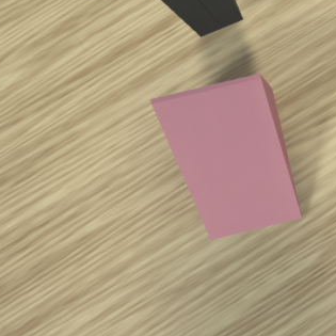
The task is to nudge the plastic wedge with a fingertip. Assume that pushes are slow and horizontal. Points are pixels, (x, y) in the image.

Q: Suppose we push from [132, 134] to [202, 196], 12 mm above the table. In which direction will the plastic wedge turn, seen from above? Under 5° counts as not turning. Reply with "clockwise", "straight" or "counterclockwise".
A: counterclockwise
